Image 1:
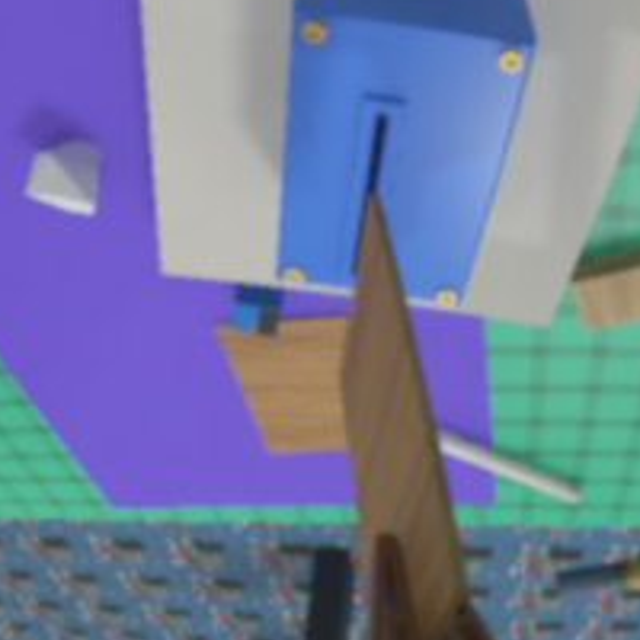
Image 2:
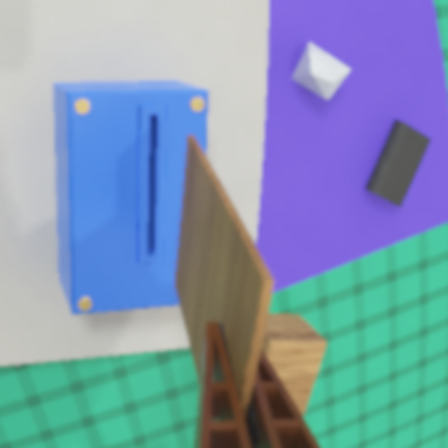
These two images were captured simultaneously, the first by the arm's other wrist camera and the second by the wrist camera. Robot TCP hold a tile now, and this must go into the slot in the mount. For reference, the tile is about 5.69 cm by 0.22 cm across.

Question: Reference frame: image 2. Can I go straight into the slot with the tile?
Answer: No. Tilt the tile's tail end 9° right and 7° toward the top of the picture, pivoting on its leading end. Shift the tile 2 mm left. Then slide it straight in.

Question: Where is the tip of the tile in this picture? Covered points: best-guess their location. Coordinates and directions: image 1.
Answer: [357, 291]

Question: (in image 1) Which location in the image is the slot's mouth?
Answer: [368, 202]

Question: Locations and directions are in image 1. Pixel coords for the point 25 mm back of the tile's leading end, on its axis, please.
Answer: [371, 365]

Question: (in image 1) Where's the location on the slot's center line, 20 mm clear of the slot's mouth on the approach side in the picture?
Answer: [365, 253]

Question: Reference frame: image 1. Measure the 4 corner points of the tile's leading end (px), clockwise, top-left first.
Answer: [369, 193], [378, 194], [346, 374], [338, 374]

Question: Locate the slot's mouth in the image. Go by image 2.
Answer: [152, 186]

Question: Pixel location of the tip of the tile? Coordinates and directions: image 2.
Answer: [183, 212]

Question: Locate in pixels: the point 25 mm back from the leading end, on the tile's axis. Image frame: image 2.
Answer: [195, 244]

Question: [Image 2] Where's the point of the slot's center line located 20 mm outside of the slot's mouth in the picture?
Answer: [167, 200]

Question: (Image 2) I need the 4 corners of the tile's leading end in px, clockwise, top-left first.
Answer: [186, 134], [193, 134], [179, 282], [173, 282]

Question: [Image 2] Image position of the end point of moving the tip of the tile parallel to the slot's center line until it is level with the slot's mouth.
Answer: [156, 187]

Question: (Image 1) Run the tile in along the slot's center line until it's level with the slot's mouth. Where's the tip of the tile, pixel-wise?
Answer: [363, 200]
